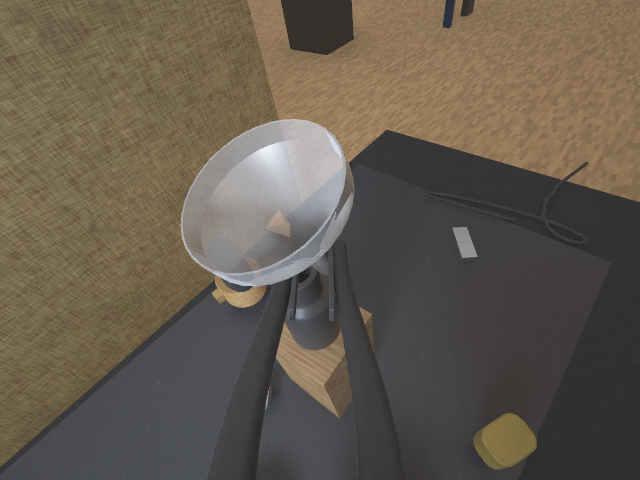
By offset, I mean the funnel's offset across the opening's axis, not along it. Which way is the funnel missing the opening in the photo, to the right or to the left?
It's missing it to the right.

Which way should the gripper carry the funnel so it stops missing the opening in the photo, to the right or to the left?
It should carry it to the left.

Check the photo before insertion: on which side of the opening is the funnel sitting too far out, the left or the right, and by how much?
The right, 16.4 mm

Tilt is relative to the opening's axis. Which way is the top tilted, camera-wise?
Toward the camera.

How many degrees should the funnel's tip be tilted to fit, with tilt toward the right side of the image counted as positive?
-15°

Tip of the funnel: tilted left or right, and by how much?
Right by 15°
